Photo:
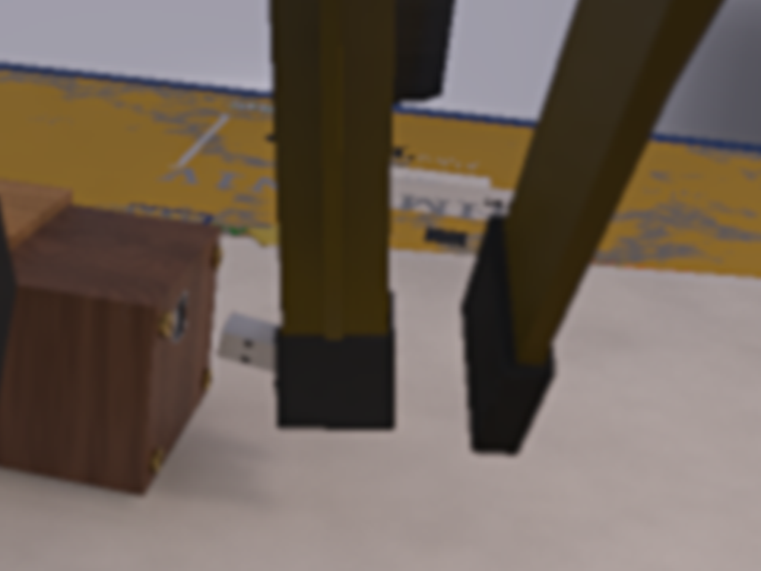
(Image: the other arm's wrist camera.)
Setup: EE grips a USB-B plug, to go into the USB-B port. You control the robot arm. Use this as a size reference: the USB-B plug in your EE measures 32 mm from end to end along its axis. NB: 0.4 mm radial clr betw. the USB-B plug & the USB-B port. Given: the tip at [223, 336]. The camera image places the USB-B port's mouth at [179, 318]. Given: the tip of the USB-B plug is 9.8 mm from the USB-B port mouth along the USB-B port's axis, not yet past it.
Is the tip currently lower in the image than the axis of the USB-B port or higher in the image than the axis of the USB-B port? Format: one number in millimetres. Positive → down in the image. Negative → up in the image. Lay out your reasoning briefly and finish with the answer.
Tip at [223, 336], USB-B port at [179, 318]
Gap along the axis ≈ 9.8 mm
Pushed straight in, it lands at [175, 328]
Its miss has a component of 10.6 px down in the image
Scale that way ≈ 5.02 px/mm
Offset = 10.6 / 5.02 = 2.1 mm
Answer: 2.1

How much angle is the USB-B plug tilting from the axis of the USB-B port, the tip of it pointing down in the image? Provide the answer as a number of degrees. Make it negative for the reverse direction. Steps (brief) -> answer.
Tip at [223, 336]
10 mm back along its center line: [272, 350]
If it were straight, that would be at [273, 345]
The difference has a component of 5.3 px down in the image
At about 5.14 px/mm, that's 5.3 / 5.14 = 1.0 mm
Its tail end leans asin(1.0 / 10) = 6° that way, so its tip points up in the image
Answer: -6

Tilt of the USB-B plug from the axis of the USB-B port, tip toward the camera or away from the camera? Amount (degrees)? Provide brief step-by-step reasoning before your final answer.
If it were straight, the USB-B plug would be seen about 79° from end-on
It's seen about 80° from end-on
Its tail end leans 80 - 79 = 1° away from the camera, so its tip points toward the camera
Answer: Toward, 1 degree

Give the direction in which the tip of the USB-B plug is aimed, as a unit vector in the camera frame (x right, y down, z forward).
[-0.93, -0.26, 0.25]
